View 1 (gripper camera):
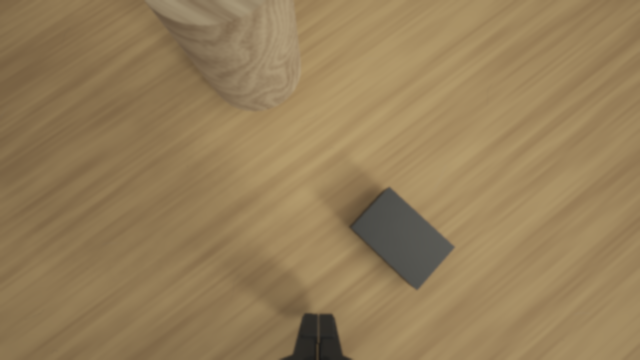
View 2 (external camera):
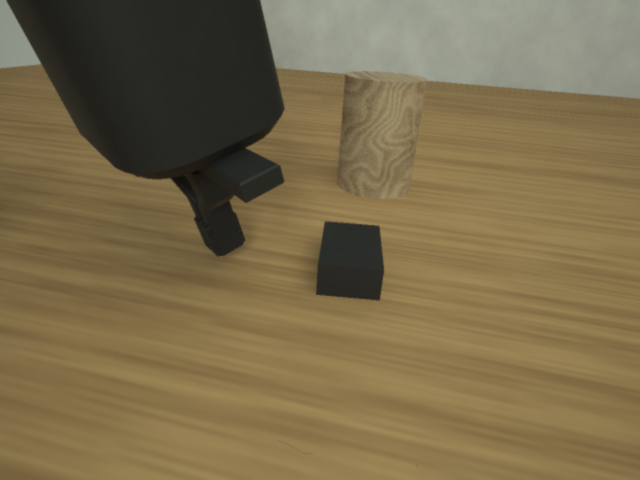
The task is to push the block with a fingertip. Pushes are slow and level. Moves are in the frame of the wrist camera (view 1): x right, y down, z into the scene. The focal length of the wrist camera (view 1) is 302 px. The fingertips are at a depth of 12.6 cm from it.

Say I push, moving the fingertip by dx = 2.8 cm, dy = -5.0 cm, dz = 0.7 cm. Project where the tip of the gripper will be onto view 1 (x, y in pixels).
(381, 207)

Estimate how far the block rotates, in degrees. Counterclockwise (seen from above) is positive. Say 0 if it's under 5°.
-50

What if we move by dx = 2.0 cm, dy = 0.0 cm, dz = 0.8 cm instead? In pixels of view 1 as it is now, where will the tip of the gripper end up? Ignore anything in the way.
(363, 319)

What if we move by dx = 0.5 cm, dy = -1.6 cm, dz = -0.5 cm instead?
(329, 293)

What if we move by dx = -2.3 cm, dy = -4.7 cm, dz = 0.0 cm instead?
(262, 214)
